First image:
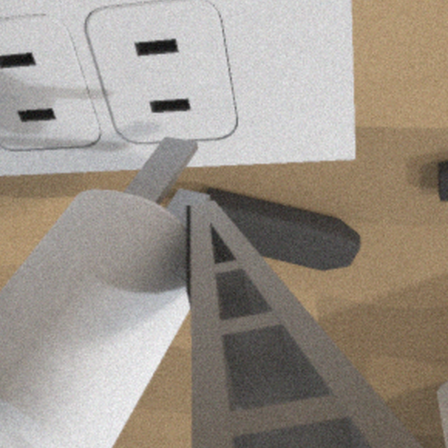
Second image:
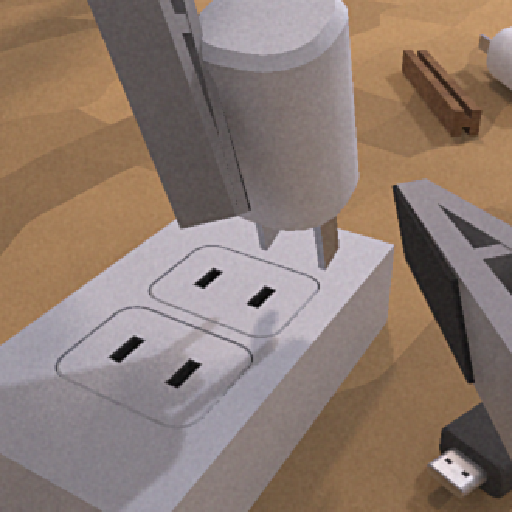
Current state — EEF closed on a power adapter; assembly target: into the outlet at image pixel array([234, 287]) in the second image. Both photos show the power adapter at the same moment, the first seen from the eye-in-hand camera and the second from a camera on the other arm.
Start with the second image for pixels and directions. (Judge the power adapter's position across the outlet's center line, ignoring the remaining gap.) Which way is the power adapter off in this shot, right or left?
It's off to the right.
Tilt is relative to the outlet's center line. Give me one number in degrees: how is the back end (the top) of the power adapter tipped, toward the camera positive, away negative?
+18°
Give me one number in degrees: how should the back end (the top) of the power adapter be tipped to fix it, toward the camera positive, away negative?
-18°
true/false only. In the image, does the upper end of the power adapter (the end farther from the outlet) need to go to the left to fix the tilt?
false
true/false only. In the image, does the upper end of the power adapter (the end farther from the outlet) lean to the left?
true
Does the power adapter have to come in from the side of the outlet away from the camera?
No
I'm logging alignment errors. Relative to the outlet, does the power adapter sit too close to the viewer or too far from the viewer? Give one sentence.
It sits too close to the viewer.
